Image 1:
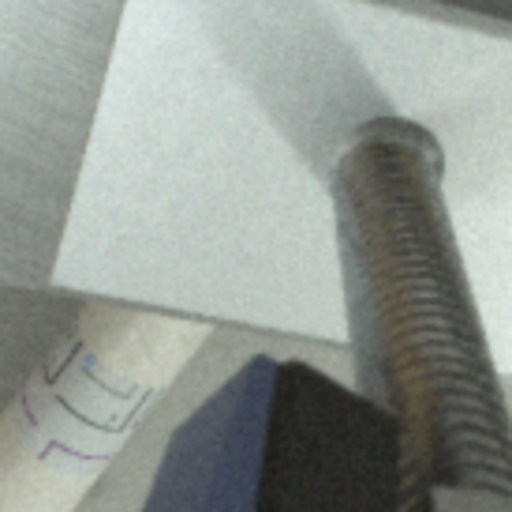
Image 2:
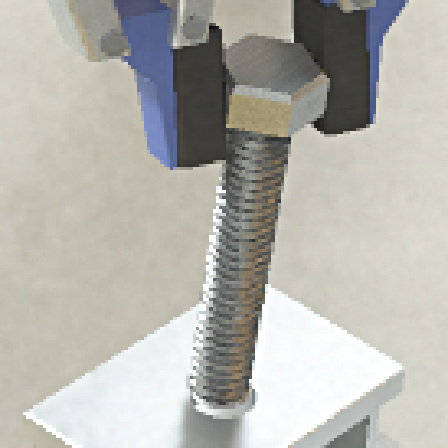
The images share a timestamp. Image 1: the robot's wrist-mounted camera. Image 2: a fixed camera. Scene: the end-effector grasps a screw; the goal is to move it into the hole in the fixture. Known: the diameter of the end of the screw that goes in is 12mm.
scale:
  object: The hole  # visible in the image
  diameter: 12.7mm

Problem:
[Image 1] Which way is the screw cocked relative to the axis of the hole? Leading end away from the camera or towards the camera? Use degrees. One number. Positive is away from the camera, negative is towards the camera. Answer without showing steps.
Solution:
3

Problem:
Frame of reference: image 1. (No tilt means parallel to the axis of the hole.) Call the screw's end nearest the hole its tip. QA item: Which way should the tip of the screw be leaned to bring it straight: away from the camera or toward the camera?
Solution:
The tip should be leaned 3° toward the camera.

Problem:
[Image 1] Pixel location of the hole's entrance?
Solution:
(388,169)

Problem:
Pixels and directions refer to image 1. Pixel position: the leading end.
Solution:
(384,182)

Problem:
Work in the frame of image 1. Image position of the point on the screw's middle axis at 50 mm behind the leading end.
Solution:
(443,460)

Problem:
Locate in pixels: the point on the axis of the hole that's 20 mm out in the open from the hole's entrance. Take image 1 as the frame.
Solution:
(407,263)

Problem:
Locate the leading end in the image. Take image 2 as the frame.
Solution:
(217,390)

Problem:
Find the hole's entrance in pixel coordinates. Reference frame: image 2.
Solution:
(223,396)

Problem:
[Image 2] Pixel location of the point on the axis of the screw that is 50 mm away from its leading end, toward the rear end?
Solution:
(251,178)

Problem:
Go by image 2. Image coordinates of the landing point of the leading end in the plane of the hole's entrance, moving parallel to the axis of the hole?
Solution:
(217,392)

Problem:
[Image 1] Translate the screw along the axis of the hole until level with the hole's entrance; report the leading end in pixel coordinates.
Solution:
(383,180)

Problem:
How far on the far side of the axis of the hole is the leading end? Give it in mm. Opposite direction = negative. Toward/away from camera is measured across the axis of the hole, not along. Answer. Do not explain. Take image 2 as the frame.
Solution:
1

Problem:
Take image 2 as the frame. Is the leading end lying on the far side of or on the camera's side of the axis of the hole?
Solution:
far side
